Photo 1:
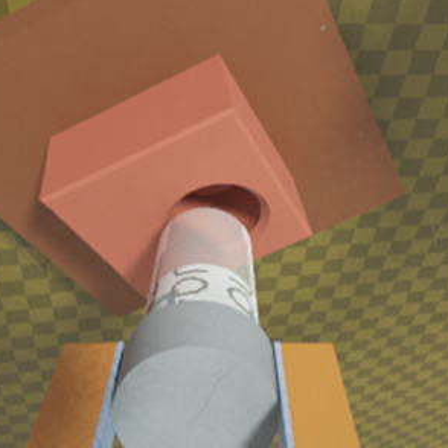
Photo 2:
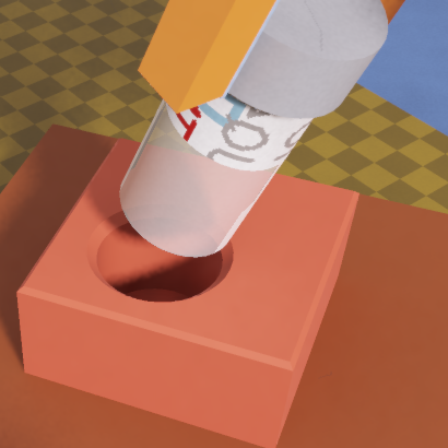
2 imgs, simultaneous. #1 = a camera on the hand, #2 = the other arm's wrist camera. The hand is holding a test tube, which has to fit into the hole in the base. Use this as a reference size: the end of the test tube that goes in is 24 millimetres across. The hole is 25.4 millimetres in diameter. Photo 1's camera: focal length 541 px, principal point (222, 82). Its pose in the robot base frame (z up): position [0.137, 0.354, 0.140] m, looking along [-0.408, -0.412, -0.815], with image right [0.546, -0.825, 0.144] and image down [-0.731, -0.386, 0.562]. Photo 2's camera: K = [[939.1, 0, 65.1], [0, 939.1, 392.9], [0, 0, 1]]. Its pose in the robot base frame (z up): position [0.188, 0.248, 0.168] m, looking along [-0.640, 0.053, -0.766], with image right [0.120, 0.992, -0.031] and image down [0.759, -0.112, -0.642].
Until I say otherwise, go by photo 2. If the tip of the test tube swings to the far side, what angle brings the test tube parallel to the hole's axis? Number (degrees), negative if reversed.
-7
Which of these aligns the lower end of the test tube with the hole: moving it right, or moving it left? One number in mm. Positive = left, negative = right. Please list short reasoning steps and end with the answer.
Tip at (175, 211), hole at (159, 250)
Gap along the axis ≈ 7.4 mm
Pushed straight in, it lands at (173, 239)
Its miss has a component of 12.8 px right
Scale that way ≈ 4.98 px/mm
Offset = 12.8 / 4.98 = 2.6 mm
Answer: 2.6
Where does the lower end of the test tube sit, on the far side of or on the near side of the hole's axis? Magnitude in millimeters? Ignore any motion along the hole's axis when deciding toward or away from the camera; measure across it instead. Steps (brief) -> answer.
Photo 2: tip at (175, 211), hole at (159, 250)
Photo 1: tip at (205, 247), hole at (217, 222)
Let g be the gap along the axis, d the offset away from photo 2's camera, and s the offset to the right in photo 2
s ≈ 2.6 mm
In photo 2 it looks 7.9 mm out along the axis: 0.75 g + 0.66 d - 0.01 s = 7.9
In photo 1 it looks -4.3 mm across the axis (right is positive): -0.8 d - 0.6 s = -4.3
Solving: g = 7.6 mm, d = 3.4 mm
Answer: far side, 3.4 mm
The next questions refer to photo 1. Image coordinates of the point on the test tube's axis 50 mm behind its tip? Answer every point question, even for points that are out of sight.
(196, 409)
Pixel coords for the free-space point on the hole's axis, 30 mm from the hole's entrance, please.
(235, 323)
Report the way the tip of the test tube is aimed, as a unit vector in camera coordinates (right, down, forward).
[0.00, -0.27, 0.96]
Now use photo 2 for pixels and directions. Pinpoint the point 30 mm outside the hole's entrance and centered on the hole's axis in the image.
(167, 121)
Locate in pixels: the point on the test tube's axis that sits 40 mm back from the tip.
(269, 50)
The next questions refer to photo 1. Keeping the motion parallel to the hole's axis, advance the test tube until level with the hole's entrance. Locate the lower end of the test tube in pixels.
(202, 225)
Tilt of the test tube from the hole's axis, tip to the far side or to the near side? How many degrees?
far side, 20 degrees
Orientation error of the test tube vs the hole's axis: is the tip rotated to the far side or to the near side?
far side
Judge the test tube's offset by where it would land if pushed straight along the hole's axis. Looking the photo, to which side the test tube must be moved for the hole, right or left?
Right
